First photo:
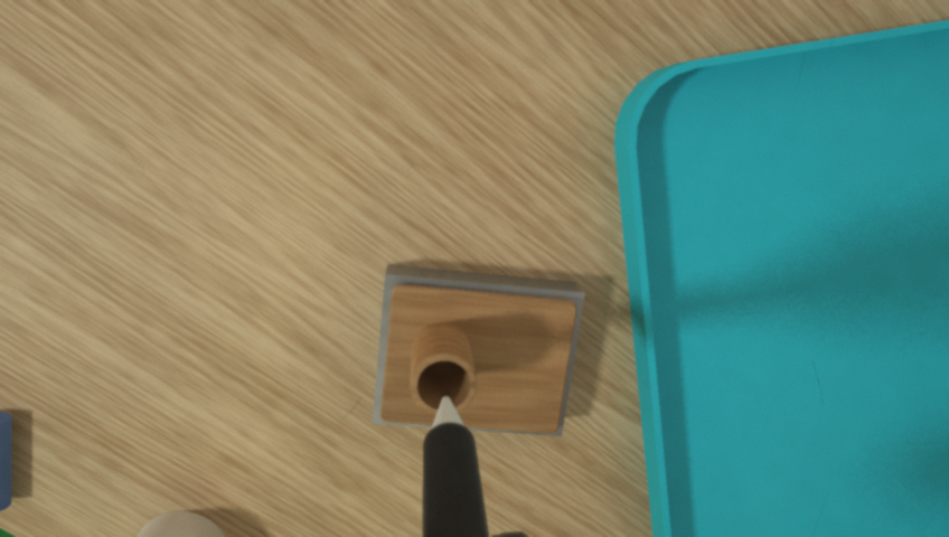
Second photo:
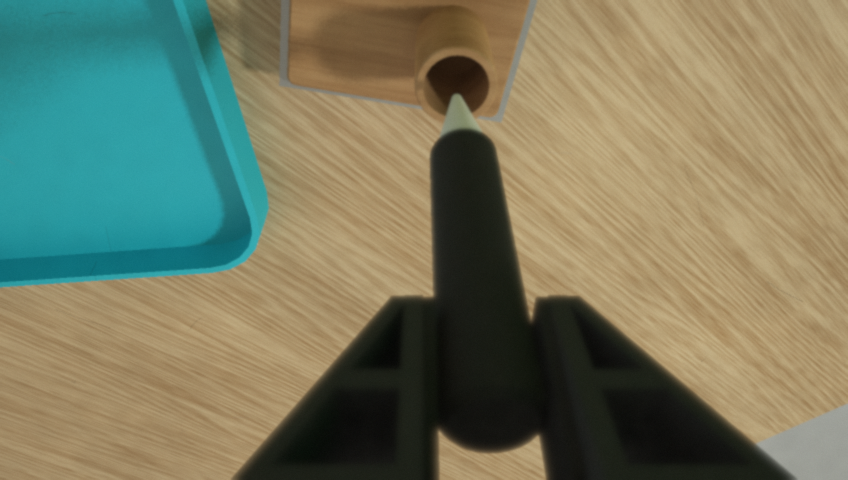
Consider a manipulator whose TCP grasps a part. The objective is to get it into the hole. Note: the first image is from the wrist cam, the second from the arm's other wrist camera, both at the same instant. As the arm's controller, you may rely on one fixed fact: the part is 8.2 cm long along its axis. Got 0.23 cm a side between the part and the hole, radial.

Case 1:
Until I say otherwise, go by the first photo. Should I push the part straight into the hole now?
Yes. It's lined up and straight, so push it straight in.
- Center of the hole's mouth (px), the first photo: (443, 385)
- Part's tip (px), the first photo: (446, 400)
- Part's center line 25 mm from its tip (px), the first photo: (449, 446)
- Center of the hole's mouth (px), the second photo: (456, 87)
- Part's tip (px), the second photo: (456, 98)
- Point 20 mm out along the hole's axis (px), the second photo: (460, 130)
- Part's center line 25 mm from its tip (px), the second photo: (463, 158)
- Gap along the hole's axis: 7.6 mm
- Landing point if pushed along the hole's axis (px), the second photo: (455, 83)
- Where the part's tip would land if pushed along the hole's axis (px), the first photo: (445, 388)
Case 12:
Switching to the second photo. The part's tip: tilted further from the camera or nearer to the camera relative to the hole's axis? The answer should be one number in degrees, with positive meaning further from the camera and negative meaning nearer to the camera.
0
